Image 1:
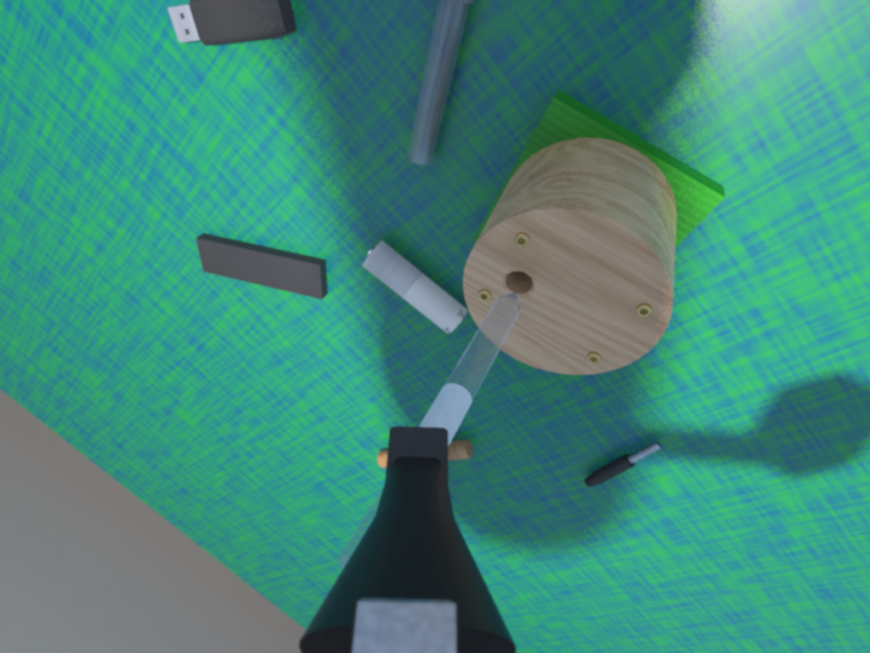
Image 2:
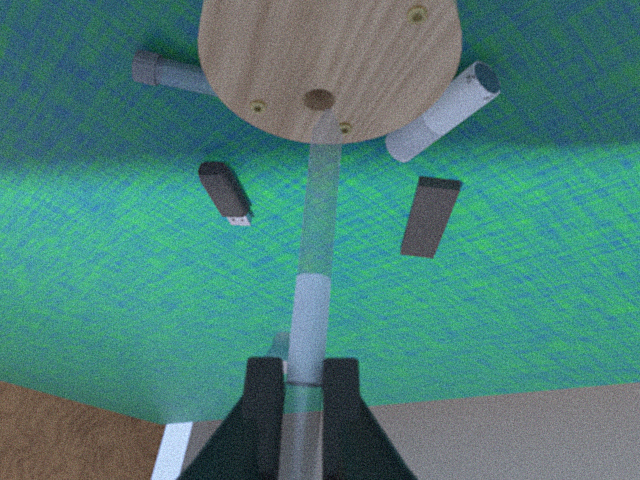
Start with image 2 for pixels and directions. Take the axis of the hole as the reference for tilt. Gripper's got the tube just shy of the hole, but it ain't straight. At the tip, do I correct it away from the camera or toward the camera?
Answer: Away

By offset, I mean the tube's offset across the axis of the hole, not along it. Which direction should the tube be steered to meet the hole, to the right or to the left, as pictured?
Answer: It should be steered to the left.

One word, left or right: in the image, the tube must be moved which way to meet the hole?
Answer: left

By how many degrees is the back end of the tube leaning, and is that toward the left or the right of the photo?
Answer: 4°, toward the left.

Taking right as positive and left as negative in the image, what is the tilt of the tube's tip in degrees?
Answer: 4°
